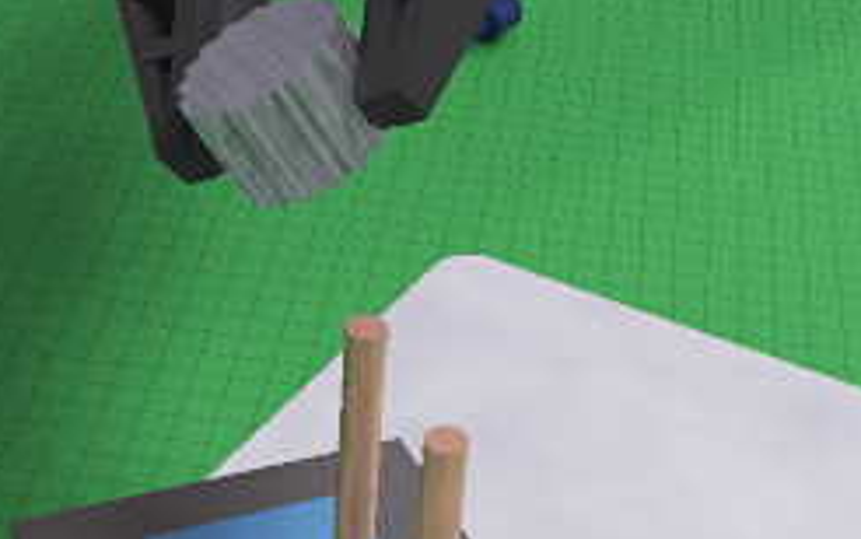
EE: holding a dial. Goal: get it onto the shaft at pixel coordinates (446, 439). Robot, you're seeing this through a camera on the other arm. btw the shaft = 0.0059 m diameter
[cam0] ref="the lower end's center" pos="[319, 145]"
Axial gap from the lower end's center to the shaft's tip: 26.7 mm
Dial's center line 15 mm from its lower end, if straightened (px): [324, 40]
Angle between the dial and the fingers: 74°
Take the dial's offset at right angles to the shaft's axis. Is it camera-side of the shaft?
No.
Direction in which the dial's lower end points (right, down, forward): [0.47, 0.70, 0.54]
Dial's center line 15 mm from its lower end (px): [259, 57]
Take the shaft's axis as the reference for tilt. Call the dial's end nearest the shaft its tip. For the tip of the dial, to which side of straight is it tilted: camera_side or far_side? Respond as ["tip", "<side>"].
["tip", "far_side"]
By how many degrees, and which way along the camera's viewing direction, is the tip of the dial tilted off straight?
6° away from the camera
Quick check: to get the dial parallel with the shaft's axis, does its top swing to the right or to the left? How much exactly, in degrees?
Right, 32°
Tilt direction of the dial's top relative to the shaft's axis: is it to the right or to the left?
Left
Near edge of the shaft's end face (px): [446, 453]
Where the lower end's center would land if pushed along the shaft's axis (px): [311, 316]
